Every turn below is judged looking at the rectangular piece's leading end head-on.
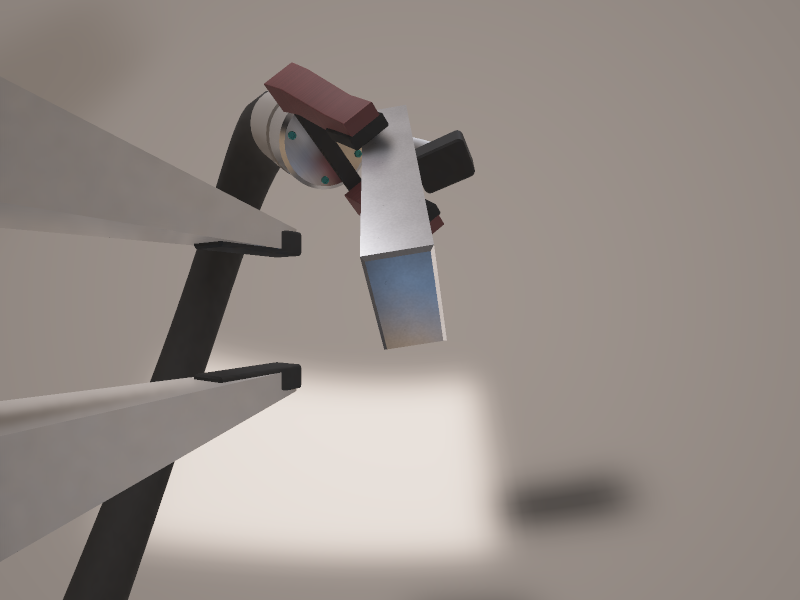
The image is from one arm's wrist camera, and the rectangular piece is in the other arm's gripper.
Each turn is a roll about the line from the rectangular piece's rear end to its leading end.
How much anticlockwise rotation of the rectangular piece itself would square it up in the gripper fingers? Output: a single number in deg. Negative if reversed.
20.7
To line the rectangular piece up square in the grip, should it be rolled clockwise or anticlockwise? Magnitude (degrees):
anticlockwise, 20.7°
